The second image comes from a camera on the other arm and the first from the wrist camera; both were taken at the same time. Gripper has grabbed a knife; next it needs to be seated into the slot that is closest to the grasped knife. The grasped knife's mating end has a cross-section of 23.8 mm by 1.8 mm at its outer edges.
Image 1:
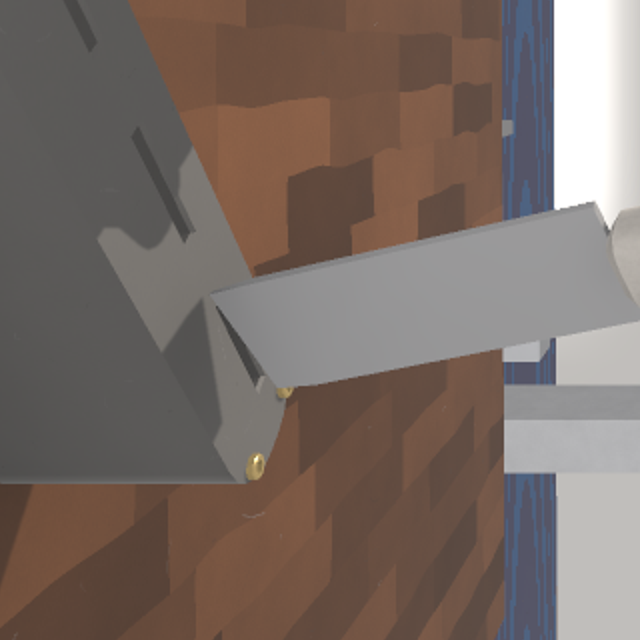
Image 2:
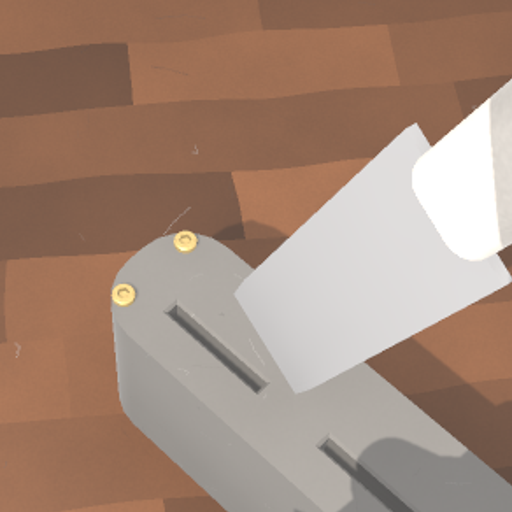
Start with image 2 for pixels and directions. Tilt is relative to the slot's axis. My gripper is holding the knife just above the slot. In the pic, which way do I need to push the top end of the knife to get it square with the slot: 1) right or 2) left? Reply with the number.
2
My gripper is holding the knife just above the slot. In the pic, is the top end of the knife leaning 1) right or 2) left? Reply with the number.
1
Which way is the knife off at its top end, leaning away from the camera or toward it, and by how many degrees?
Toward the camera, 10°
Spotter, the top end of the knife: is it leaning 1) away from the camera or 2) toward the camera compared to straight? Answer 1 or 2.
2
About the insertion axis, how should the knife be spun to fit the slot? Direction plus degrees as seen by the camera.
CCW 11°
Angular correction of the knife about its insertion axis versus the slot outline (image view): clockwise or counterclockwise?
counterclockwise
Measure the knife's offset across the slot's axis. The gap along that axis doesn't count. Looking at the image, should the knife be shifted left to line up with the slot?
Yes
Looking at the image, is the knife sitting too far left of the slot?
No
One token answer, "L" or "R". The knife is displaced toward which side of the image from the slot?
R
